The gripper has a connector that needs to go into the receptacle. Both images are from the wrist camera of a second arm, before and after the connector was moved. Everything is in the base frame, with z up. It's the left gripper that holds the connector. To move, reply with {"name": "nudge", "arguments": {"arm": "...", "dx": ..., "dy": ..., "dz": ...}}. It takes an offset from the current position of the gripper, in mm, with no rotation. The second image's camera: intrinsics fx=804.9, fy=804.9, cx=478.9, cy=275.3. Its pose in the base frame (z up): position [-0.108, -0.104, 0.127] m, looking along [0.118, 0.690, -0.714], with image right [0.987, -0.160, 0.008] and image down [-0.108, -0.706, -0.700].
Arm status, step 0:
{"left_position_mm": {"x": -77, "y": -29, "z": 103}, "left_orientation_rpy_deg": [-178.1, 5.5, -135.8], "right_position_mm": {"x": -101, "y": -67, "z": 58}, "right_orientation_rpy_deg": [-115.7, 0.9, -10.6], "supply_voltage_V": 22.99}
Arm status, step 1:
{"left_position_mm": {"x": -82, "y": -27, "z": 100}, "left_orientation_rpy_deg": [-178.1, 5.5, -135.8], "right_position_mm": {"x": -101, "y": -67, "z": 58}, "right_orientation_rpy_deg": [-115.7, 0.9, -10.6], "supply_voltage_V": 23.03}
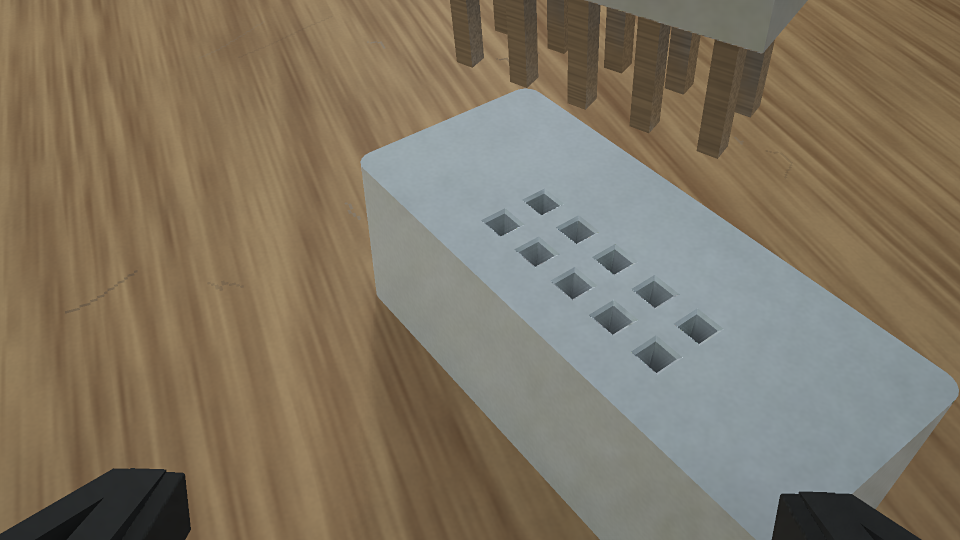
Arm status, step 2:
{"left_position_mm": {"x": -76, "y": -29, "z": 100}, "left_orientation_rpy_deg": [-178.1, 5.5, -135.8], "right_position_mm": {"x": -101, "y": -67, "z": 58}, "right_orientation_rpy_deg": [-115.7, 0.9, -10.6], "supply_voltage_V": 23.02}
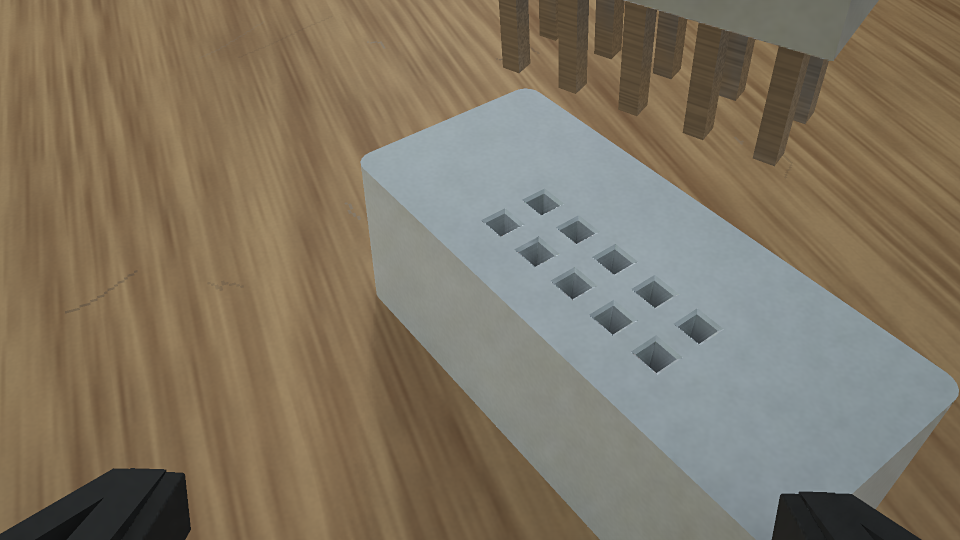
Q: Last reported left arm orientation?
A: [-178.1, 5.5, -135.8]
